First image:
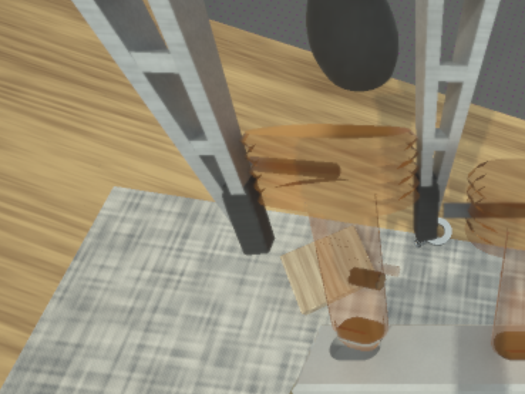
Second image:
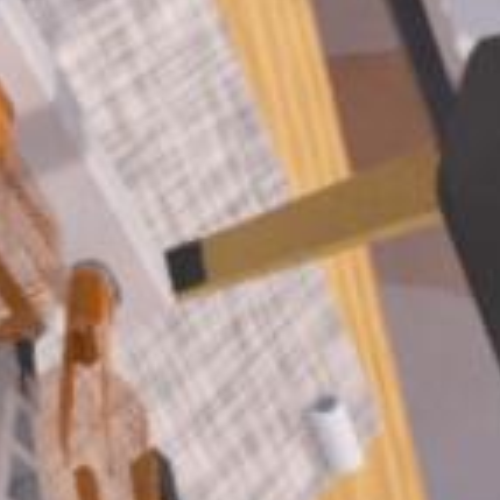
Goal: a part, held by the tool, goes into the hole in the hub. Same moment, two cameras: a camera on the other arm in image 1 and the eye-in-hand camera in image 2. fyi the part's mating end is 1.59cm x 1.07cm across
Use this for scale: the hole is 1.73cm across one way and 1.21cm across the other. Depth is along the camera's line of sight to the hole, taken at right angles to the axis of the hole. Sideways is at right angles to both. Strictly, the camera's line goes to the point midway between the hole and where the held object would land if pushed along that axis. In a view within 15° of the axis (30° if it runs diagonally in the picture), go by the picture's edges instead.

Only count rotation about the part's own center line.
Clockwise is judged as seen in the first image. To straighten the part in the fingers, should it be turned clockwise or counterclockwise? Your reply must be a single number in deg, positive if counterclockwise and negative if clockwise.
31
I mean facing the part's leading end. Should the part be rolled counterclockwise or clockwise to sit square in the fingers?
clockwise
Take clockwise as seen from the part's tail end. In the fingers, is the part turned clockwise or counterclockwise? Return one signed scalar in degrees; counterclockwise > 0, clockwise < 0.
-31
